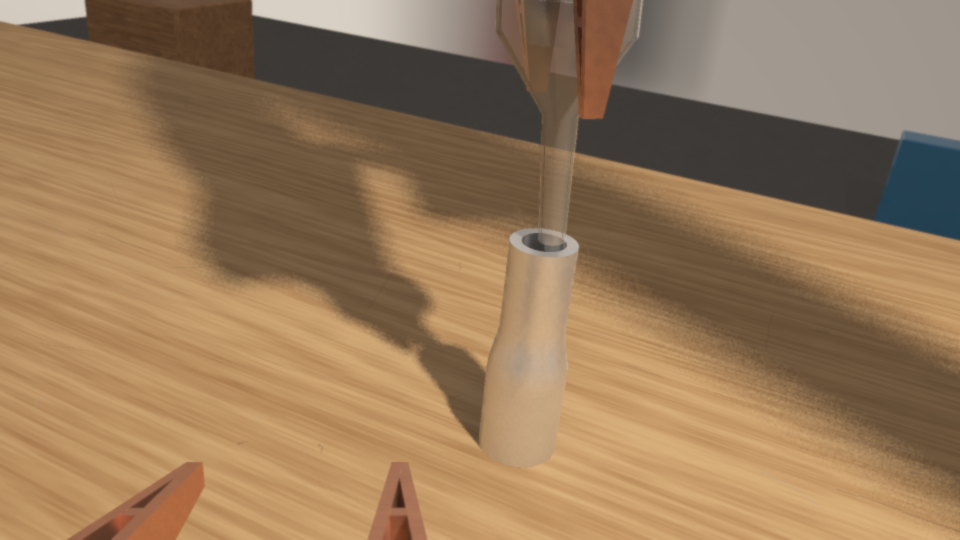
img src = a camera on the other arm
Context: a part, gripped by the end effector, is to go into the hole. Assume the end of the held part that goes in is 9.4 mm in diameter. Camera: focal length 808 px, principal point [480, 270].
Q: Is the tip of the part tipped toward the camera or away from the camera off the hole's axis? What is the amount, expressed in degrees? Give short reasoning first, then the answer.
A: If it were straight, the part would be seen about 67° from end-on
It's seen about 64° from end-on
Its back end leans 67 - 64 = 3° toward the camera, so its tip points away from the camera
=> 3 deg away
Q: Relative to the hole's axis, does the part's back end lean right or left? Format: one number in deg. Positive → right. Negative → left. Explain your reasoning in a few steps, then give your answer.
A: Tip at [551, 239]
50 mm back along its center line: [564, 60]
If it were straight, that would be at [577, 59]
The difference has a component of 12.6 px left
At about 3.98 px/mm, that's 12.6 / 3.98 = 3.2 mm
Its back end leans asin(3.2 / 50) = 4° that way, so its tip points right
=> -4
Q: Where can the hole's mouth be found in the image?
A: [544, 242]
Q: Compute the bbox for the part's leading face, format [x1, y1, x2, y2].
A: [538, 233, 565, 245]
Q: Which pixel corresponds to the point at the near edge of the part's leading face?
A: [550, 245]
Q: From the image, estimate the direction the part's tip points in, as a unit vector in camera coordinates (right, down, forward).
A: [-0.02, 0.88, 0.48]
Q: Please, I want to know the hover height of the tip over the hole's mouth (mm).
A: 1.9
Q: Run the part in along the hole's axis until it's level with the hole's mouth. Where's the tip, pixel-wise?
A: [550, 246]
